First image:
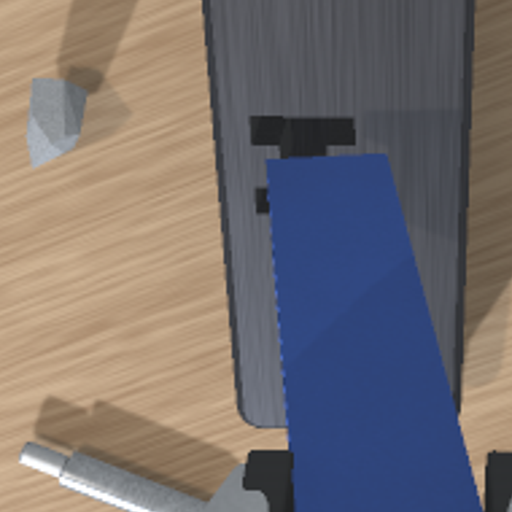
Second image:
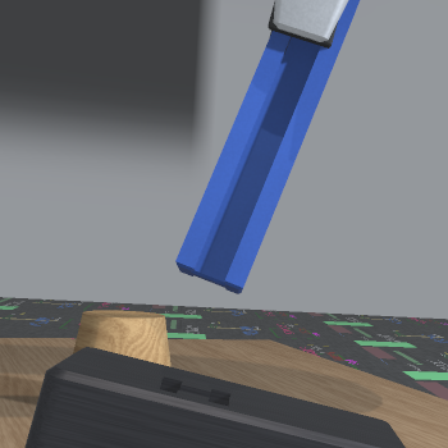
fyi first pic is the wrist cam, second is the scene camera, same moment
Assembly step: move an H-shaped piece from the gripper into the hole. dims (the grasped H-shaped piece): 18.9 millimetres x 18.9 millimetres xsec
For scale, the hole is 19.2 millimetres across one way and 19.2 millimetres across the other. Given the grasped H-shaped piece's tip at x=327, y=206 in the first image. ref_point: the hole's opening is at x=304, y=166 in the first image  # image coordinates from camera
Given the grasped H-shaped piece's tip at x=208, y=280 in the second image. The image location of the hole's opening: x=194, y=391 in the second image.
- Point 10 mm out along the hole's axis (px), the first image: x=299, y=186
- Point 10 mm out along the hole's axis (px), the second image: x=204, y=355
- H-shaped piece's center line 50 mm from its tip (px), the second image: x=275, y=117
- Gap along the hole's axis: 29 mm
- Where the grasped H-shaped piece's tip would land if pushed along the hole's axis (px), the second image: x=180, y=383
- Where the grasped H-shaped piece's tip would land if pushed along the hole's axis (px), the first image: x=337, y=143

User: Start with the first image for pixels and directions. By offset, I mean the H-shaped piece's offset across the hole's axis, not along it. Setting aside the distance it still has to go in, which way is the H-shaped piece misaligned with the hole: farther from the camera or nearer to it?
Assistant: Nearer

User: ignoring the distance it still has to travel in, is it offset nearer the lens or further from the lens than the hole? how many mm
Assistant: nearer the lens, 6 mm

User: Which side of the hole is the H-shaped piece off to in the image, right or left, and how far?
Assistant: Right, 5 mm

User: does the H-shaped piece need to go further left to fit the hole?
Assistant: yes

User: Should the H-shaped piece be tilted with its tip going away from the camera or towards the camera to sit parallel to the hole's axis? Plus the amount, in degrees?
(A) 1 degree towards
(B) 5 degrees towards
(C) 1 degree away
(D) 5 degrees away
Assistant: D

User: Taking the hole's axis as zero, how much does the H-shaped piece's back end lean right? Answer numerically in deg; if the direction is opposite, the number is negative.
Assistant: 9
